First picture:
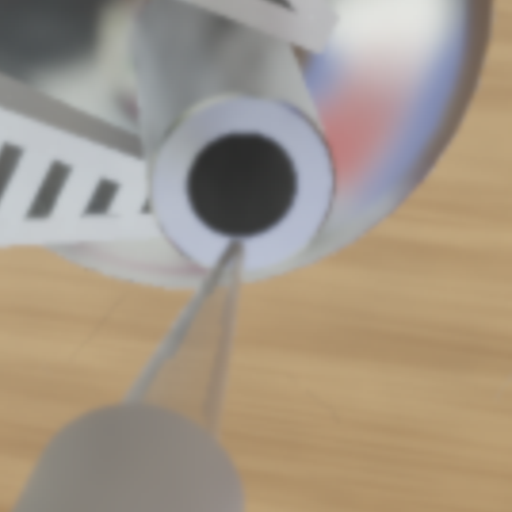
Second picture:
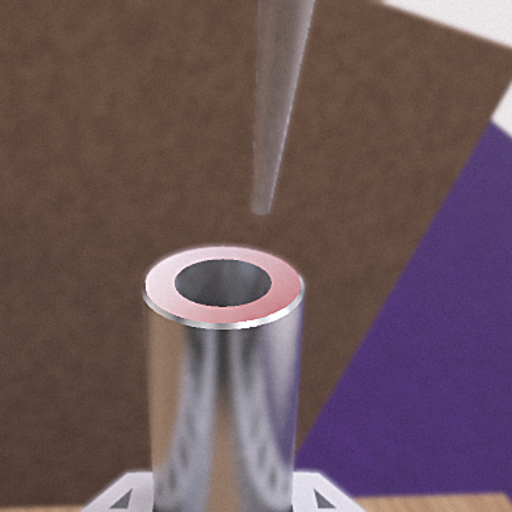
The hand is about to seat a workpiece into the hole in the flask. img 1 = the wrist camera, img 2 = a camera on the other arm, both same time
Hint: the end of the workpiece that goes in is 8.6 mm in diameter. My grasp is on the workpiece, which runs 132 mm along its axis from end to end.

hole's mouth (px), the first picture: [241, 185]
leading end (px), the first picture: [236, 250]
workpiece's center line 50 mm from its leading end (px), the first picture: [145, 482]
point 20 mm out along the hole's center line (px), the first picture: [259, 256]
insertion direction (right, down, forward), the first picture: [0.08, -0.37, 0.93]
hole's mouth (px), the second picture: [222, 281]
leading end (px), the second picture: [260, 210]
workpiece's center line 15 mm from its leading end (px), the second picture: [279, 53]
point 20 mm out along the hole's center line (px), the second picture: [222, 72]
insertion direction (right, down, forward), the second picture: [0.00, 0.85, 0.52]
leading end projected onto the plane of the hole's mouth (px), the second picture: [258, 278]
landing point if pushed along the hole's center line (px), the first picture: [230, 225]
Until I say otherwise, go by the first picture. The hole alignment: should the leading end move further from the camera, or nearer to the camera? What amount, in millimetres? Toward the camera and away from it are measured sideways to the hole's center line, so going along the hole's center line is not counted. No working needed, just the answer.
nearer, 3 mm
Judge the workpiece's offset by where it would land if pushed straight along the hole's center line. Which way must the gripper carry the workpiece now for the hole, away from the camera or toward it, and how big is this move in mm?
Toward the camera, 3 mm.
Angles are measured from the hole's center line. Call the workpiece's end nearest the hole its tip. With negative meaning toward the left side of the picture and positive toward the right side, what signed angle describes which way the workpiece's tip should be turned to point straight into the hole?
-10°
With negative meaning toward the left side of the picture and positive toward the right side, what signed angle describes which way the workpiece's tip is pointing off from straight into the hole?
+10°
